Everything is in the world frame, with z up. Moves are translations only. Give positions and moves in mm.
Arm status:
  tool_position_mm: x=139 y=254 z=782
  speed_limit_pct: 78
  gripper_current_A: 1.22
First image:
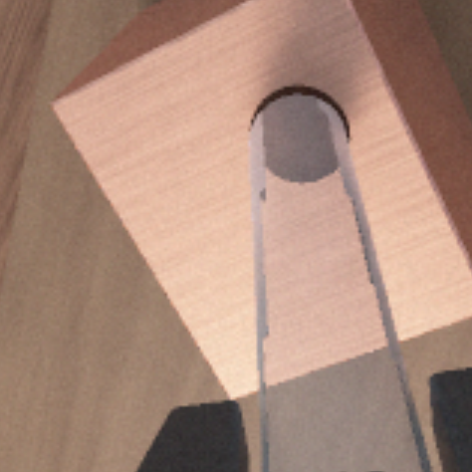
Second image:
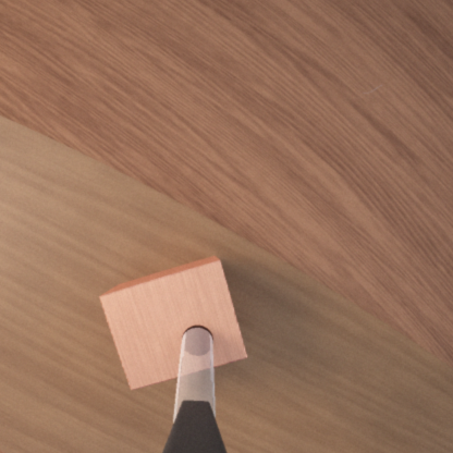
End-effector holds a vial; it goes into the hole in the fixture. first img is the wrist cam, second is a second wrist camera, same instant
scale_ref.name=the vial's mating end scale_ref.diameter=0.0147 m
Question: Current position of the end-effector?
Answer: x=139 y=254 z=782
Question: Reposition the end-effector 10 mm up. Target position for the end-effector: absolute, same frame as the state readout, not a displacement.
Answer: x=139 y=254 z=792
